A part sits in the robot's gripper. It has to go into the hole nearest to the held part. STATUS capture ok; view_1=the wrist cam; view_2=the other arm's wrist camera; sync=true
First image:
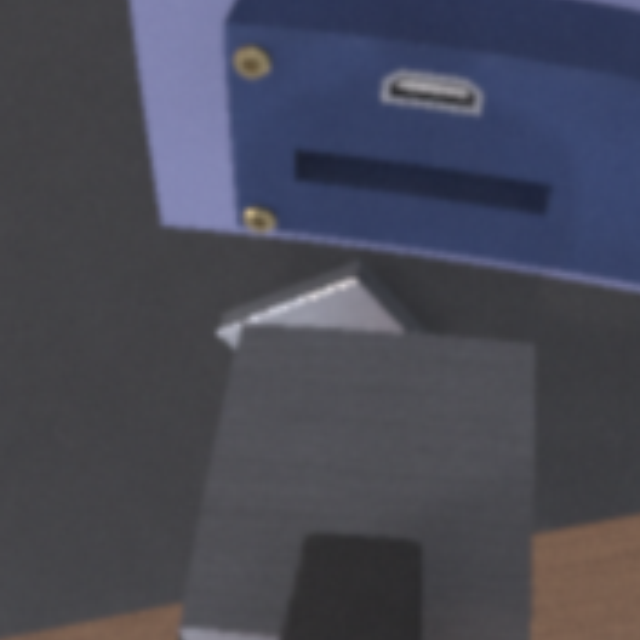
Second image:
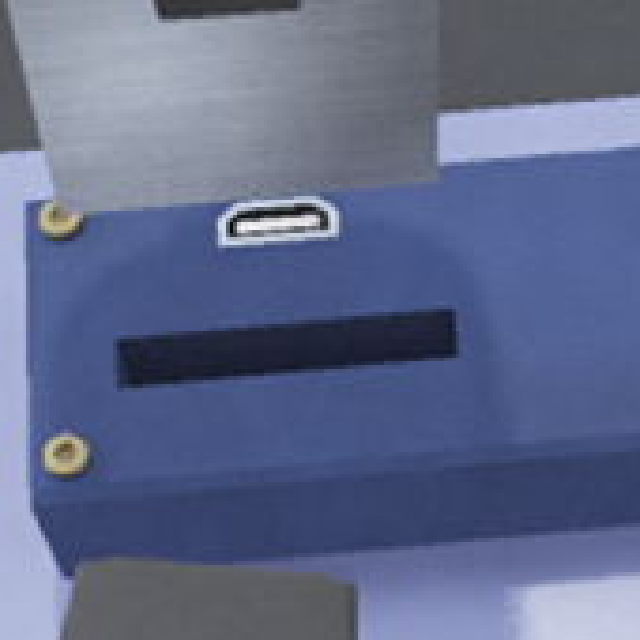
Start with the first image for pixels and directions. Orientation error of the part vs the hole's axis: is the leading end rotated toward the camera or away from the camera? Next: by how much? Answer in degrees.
Away, 2°
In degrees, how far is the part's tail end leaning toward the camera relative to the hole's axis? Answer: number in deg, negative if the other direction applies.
+2
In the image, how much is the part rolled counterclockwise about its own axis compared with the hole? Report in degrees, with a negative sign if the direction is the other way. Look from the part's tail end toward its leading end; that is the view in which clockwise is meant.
+2
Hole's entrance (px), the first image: (421, 181)
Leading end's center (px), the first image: (387, 344)
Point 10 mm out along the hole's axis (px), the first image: (413, 219)
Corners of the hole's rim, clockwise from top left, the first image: (294, 149), (553, 185), (545, 216), (294, 181)
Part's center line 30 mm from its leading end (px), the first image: (368, 512)
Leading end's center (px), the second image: (248, 177)
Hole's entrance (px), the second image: (286, 348)
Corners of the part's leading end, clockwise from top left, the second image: (56, 170), (432, 138), (438, 183), (59, 216)
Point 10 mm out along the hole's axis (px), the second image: (277, 307)
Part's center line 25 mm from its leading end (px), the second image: (231, 33)
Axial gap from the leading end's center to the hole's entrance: 38.2 mm
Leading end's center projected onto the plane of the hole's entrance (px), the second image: (284, 346)
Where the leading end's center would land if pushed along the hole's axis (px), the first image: (420, 179)
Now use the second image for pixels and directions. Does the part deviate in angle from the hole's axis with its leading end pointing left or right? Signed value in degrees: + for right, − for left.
-3
